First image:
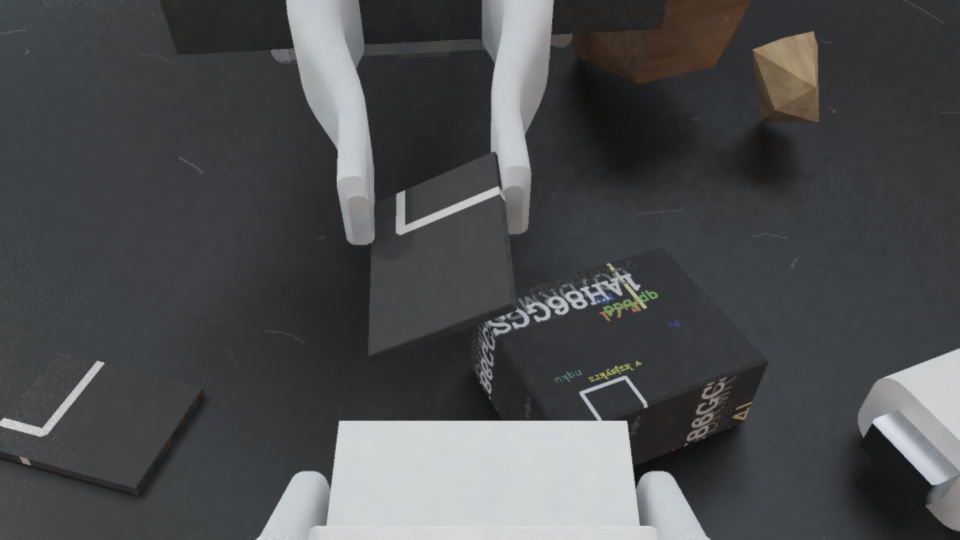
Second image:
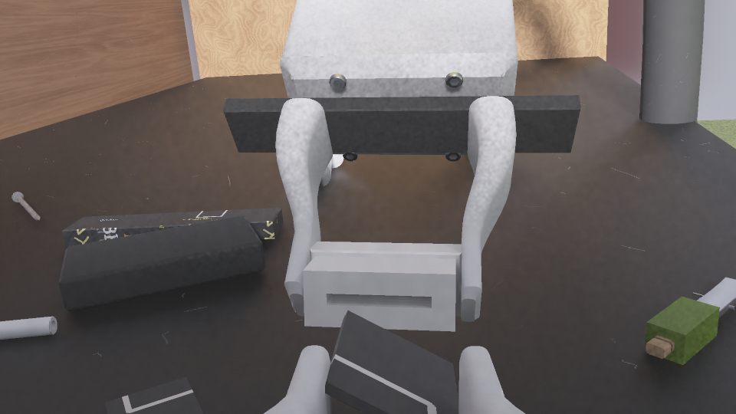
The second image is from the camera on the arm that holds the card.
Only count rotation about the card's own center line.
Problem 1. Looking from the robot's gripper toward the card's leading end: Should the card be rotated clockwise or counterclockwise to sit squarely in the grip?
counterclockwise
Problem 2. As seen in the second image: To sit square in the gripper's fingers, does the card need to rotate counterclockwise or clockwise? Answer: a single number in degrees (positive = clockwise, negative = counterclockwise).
-28
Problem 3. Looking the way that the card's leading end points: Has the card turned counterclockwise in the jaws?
no
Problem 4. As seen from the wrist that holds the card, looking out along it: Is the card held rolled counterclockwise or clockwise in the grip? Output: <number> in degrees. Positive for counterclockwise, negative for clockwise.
-28
